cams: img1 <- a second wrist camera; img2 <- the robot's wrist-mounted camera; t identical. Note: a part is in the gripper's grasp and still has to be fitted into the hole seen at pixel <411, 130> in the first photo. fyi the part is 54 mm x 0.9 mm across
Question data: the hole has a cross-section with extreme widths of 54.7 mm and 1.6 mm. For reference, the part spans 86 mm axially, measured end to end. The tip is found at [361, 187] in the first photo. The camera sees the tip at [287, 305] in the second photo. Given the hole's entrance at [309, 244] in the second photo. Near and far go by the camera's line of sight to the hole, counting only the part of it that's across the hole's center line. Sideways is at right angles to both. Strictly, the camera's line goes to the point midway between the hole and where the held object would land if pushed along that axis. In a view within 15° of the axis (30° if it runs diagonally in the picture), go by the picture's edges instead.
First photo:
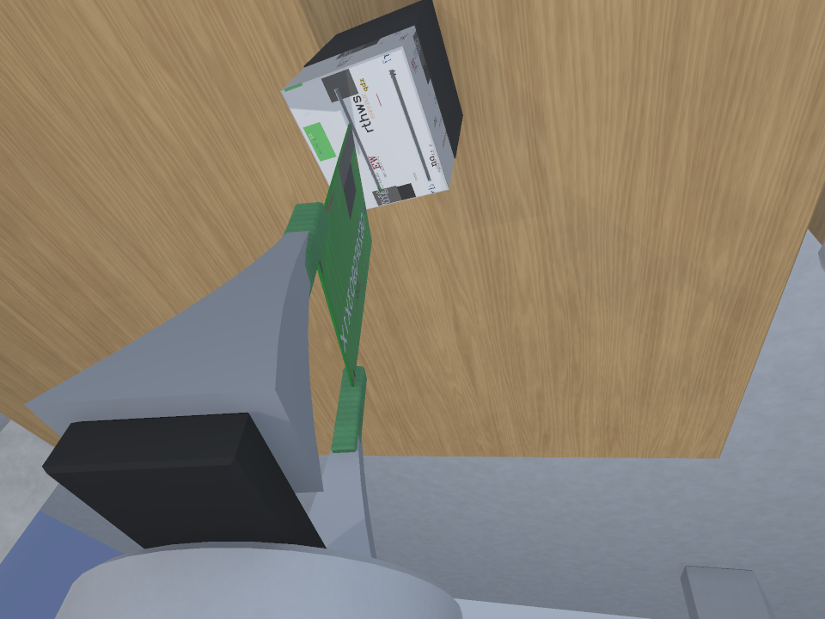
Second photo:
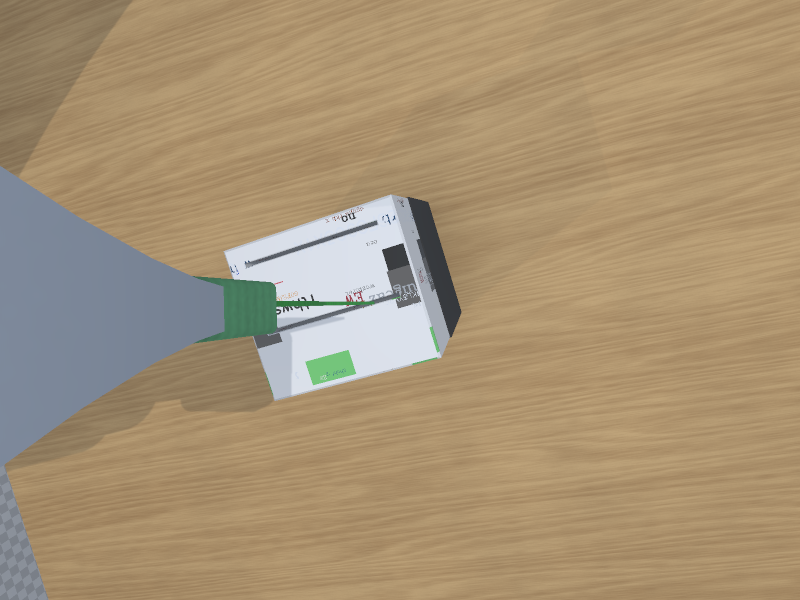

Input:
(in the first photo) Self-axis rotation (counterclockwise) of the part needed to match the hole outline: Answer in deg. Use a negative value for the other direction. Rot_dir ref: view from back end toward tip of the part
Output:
+14

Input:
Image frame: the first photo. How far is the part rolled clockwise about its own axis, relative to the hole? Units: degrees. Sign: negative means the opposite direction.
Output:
+14
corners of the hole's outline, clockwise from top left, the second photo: [246, 263], [374, 221], [375, 225], [247, 267]

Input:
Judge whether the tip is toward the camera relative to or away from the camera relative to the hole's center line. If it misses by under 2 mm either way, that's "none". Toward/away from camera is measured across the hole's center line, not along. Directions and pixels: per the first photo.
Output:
away

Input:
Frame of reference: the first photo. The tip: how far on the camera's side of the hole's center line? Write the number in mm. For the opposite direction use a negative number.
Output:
-14.0
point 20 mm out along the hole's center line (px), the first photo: [405, 148]
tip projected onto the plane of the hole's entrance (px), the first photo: [380, 145]
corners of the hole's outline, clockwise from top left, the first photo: [390, 72], [393, 71], [430, 179], [427, 179]
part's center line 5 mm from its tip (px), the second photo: [280, 305]
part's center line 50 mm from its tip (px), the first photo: [349, 254]

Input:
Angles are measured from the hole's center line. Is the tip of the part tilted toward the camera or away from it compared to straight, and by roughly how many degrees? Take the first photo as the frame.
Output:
Away from the camera, 6°

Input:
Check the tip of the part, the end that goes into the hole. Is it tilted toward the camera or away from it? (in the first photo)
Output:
Away from it
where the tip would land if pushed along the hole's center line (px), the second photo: [330, 287]
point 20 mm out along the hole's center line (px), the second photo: [288, 247]

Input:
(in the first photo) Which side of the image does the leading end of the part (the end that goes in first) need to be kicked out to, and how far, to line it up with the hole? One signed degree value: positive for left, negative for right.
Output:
-7°

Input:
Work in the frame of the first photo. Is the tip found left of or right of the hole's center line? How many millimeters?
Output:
left, 11.1 mm

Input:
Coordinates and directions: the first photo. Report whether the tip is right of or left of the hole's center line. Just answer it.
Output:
left
